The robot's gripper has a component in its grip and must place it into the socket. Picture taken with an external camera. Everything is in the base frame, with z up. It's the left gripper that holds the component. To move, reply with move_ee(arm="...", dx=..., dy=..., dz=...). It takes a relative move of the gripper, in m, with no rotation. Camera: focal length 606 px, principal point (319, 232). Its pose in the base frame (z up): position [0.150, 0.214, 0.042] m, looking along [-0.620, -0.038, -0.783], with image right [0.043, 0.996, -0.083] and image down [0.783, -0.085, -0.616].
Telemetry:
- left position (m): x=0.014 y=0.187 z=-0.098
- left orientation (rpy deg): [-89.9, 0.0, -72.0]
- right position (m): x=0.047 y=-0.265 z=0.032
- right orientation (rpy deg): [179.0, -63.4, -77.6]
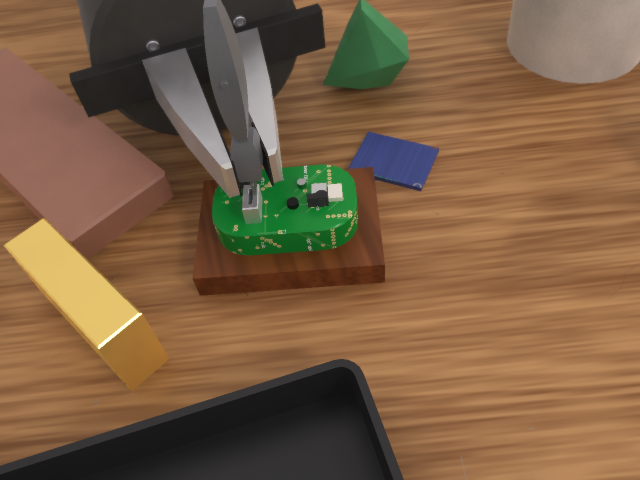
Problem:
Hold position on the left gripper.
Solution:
move_ee(arm="left", dx=0.000, dy=0.000, dz=0.000)
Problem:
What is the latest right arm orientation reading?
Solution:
[179.0, -63.4, -77.6]
